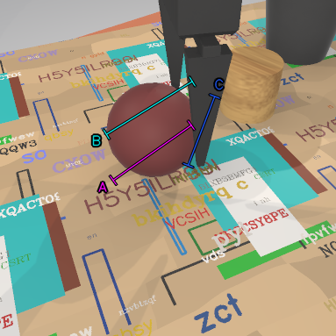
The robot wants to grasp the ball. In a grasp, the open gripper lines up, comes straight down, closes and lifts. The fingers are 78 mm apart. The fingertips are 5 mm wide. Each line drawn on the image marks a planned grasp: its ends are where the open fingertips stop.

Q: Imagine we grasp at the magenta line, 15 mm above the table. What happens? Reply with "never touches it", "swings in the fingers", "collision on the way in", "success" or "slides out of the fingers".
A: success
